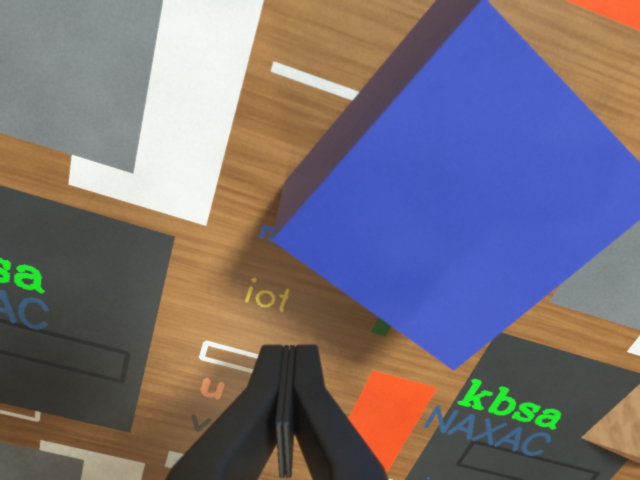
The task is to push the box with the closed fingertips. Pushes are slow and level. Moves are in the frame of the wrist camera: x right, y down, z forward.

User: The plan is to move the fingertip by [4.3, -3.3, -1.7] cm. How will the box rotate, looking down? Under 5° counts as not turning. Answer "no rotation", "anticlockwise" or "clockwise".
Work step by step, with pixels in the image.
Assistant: The push goes from [290, 370] to [454, 258].
In the image, it goes mostly right.
The center of mass is at [445, 187]. Projected to the push's height, it's at [458, 207].
The push's line passes below the center of mass.
Pushing right, below the center of mass, turns it counterclockwise.
Answer: anticlockwise

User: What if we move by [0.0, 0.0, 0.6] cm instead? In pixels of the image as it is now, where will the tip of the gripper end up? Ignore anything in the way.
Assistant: [291, 364]

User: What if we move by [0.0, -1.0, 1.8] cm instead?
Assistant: [294, 325]

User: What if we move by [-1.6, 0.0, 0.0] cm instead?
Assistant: [235, 370]
